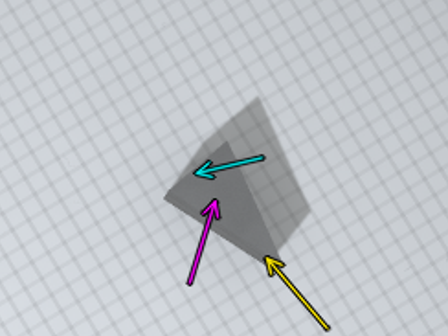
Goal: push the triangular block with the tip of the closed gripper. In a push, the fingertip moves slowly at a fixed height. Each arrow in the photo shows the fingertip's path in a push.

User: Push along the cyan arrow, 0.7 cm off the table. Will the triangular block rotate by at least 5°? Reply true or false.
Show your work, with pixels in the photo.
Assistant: The push goes from [262, 157] to [196, 173].
In the photo, it goes mostly left.
The center of mass is at [220, 202]. Projected to the push's height, it's at [216, 205].
The push's line passes above the center of mass.
Pushing left, above the center of mass, turns it counterclockwise.
Answer: true
